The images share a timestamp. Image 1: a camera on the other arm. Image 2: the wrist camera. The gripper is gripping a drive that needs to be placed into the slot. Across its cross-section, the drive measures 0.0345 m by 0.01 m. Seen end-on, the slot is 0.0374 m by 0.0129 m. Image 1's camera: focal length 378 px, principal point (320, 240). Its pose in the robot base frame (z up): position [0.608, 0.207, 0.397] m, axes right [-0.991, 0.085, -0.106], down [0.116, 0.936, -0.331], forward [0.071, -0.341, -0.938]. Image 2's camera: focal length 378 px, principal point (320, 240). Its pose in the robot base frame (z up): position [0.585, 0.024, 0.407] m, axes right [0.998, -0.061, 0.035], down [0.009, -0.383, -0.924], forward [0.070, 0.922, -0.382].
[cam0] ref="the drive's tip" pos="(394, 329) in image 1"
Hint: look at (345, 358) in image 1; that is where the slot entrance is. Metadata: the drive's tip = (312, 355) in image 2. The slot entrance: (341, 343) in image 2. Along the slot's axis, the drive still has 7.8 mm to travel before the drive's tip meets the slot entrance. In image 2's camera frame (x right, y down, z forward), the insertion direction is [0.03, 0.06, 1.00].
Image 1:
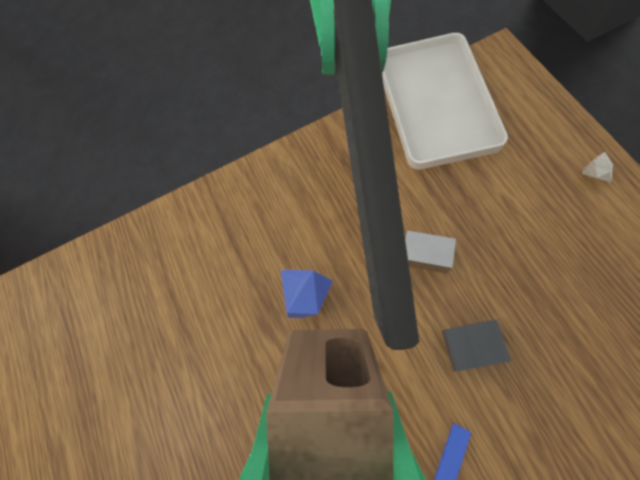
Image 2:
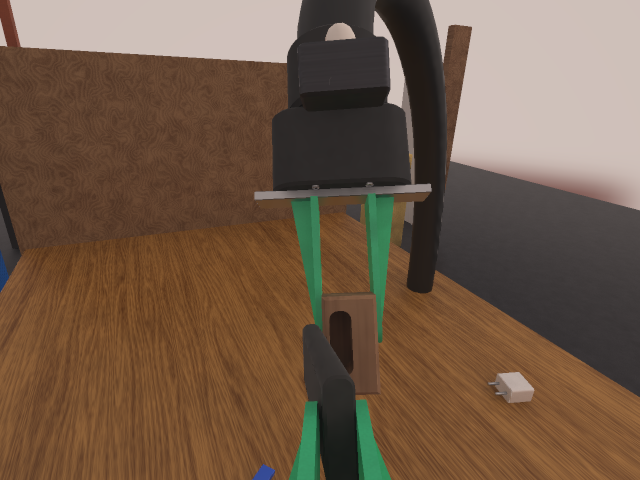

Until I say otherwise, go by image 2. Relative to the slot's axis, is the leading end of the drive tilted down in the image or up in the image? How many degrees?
0°
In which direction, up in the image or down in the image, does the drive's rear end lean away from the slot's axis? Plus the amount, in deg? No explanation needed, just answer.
0°
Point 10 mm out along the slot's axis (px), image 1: (344, 328)
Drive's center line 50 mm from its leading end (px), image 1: (372, 179)
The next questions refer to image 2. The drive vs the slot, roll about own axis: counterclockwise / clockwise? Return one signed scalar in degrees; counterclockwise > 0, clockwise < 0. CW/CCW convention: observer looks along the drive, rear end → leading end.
0
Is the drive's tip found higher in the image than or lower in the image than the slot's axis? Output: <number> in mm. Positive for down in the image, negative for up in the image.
4.7
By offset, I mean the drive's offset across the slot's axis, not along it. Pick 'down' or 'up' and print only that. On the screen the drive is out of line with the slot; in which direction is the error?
down
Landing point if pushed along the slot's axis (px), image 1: (394, 352)
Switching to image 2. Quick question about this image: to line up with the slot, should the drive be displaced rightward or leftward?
It should be displaced rightward.
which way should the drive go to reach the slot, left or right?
right
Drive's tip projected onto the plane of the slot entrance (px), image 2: (312, 351)
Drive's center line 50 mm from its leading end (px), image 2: (322, 383)
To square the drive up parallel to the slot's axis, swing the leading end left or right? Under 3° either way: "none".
Right
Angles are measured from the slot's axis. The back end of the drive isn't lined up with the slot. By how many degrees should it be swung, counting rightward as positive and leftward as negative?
-8°
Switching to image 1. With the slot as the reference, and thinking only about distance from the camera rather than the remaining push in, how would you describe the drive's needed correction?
Closer to the camera
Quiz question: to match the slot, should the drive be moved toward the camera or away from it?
Toward it
